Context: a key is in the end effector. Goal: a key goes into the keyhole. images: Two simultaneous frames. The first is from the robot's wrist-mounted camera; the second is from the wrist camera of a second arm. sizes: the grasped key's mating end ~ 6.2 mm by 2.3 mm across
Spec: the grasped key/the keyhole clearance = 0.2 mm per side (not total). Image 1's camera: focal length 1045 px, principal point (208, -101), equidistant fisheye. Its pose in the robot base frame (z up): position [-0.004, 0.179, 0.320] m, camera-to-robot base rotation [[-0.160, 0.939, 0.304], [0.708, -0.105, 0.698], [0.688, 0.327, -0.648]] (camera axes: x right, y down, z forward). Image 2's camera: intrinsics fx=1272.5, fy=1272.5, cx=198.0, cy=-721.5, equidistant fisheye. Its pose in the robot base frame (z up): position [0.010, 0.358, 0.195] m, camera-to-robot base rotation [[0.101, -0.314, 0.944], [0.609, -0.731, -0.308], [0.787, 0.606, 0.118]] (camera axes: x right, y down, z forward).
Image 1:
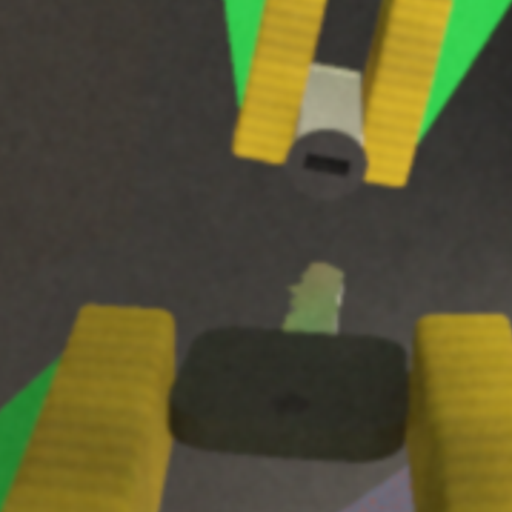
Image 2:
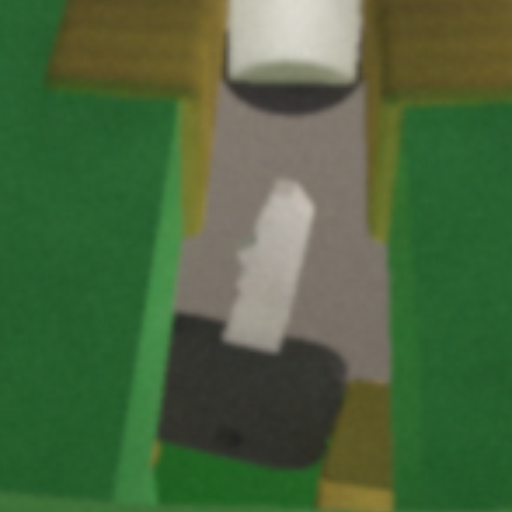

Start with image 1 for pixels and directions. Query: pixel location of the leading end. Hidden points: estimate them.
(318, 272)
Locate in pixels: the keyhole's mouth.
(326, 164)
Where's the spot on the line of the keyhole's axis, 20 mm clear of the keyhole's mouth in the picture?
(324, 244)
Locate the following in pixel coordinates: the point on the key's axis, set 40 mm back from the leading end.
(287, 414)
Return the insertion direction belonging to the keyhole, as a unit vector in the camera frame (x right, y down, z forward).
[0.11, -0.29, 0.95]
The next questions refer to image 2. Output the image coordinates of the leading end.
(284, 188)
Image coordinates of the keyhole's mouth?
(292, 56)
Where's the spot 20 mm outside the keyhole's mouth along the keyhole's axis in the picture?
(287, 179)
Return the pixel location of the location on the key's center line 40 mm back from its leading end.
(230, 422)
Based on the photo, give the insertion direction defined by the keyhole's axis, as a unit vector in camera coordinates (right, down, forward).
[-0.02, -0.95, -0.31]
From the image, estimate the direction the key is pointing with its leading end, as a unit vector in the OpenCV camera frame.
[0.11, -0.99, -0.04]
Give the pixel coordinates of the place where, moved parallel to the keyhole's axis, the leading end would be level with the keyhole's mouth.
(290, 42)
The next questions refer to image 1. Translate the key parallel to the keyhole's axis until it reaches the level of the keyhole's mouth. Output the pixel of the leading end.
(322, 172)
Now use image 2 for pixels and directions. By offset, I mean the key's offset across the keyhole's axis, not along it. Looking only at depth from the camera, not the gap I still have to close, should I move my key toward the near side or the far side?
Toward the near side.
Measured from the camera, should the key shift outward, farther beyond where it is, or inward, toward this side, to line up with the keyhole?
Inward
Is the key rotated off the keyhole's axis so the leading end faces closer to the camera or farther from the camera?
farther
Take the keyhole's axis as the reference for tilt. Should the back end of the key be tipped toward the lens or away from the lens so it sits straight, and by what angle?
Away from the lens, 17°
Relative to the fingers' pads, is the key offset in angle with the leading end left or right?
right
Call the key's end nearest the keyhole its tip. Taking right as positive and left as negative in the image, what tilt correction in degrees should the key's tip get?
-7°
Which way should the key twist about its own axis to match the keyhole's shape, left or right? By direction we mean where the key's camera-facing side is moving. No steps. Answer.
right
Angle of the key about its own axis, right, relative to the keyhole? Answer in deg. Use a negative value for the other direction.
-11
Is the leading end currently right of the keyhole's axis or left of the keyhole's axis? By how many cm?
left, 0.02 cm
